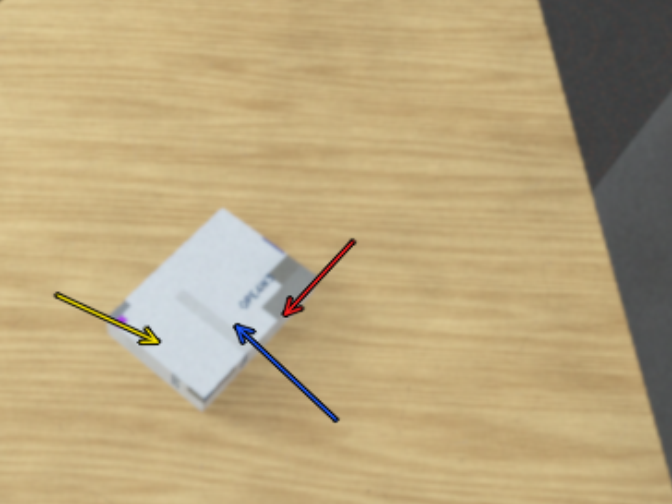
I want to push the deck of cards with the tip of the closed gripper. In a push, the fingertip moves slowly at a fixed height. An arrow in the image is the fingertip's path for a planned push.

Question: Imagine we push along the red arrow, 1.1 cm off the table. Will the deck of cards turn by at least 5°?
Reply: Yes
